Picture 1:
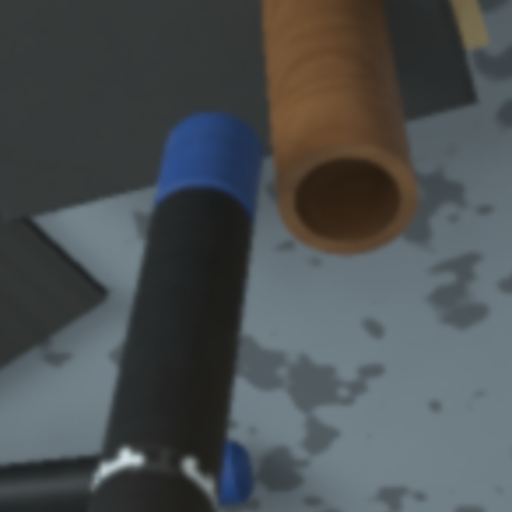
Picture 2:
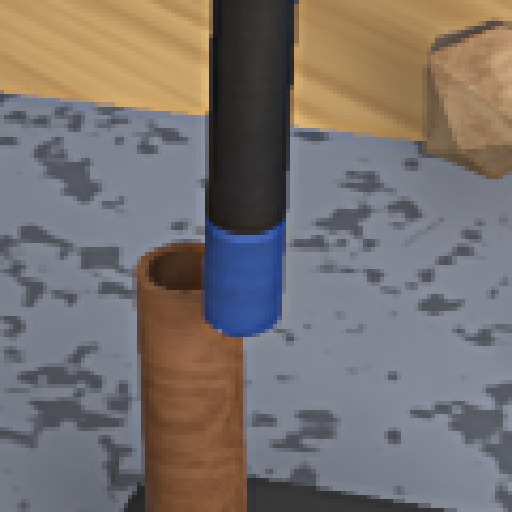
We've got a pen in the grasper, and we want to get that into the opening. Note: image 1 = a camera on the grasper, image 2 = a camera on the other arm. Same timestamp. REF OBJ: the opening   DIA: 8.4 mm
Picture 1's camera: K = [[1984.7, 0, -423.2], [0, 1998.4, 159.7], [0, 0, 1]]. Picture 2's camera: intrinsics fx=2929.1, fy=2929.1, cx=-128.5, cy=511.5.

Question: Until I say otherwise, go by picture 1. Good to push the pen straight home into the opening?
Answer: No. Tilt the pen's back end 5.1° right and 2.9° away from the camera, pivoting on its leading end. Shift the pen 10.1 mm right and 6.3 mm away from the camera. Then slide it straight in.
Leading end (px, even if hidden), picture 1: (215, 148)
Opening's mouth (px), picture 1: (347, 200)
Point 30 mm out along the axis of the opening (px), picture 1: (376, 426)
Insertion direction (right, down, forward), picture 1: [0.25, -0.52, 0.82]
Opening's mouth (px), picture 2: (187, 269)
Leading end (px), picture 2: (241, 319)
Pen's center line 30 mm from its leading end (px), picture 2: (251, 62)
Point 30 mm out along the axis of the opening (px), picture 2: (178, 4)
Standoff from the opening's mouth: 0.5 mm
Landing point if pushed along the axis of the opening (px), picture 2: (241, 323)
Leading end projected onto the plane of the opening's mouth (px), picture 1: (215, 145)
